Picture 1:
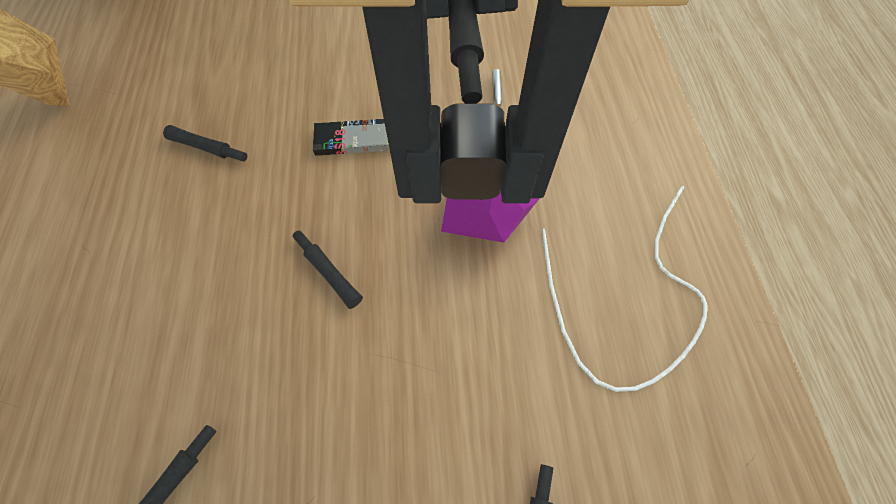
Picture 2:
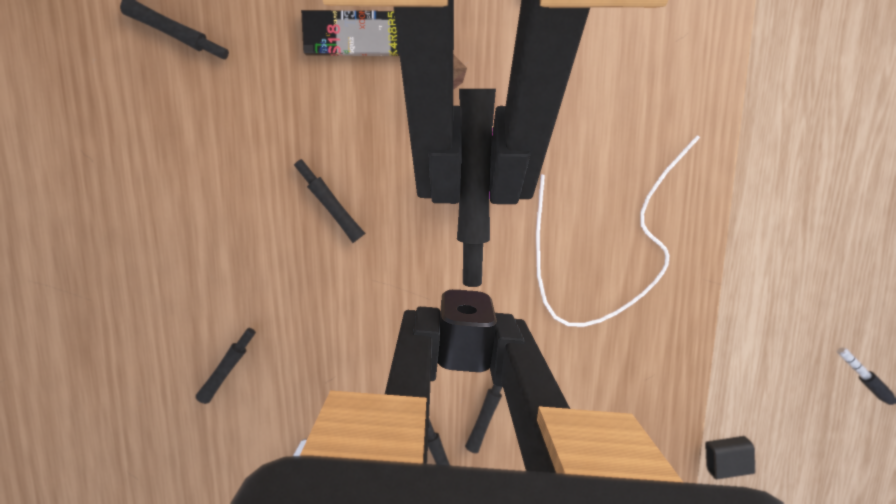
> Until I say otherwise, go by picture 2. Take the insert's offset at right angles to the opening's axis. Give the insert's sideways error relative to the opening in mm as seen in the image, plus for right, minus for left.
+0.8 mm
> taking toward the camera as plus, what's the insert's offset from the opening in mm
-1.1 mm
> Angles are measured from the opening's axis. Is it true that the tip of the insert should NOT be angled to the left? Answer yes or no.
no
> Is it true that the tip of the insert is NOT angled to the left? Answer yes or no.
yes
